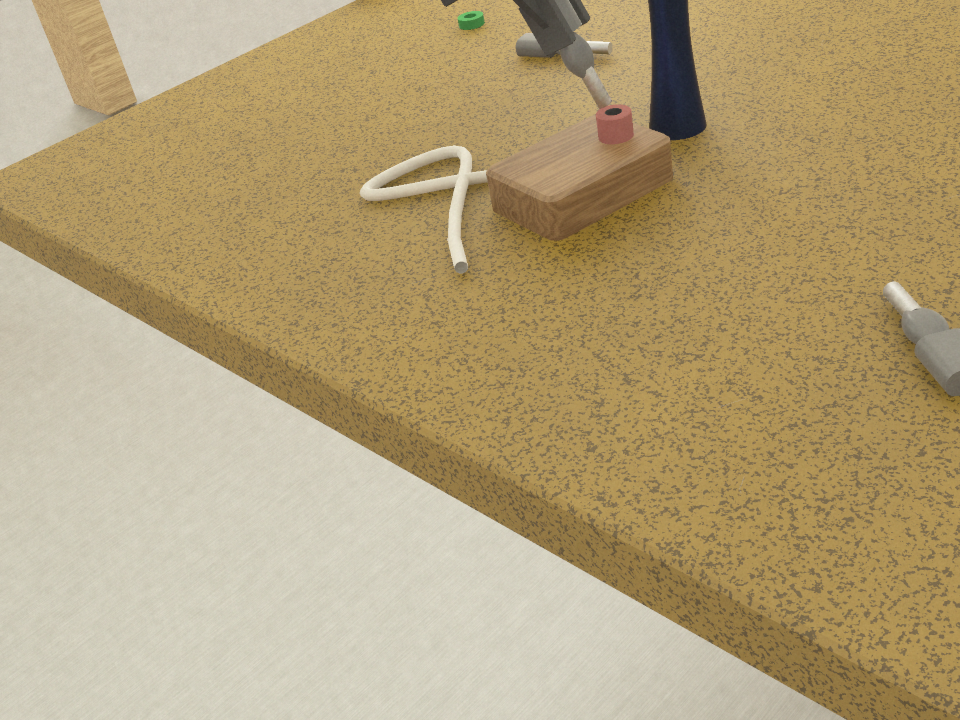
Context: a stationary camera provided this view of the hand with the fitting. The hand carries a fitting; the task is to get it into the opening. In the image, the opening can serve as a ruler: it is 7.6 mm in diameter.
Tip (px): (605, 104)
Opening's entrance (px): (613, 111)
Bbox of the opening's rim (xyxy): [605, 108, 621, 115]
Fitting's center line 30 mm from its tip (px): (572, 47)
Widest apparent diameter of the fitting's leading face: 15 px
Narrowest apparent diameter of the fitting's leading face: 4 px
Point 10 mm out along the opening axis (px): (611, 91)
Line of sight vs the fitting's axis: 74.4°
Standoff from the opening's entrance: 3.5 mm
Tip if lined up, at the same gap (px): (612, 104)
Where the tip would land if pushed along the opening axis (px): (606, 111)
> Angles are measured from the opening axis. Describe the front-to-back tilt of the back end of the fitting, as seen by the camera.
Leaning away from the camera
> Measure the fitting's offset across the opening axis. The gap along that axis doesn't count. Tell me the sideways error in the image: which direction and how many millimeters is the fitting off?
Left, 3.2 mm
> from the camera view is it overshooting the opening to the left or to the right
to the left
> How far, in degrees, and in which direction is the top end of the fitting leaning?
22.4° to the left
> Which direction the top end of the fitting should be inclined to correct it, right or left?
It should be inclined to the right.
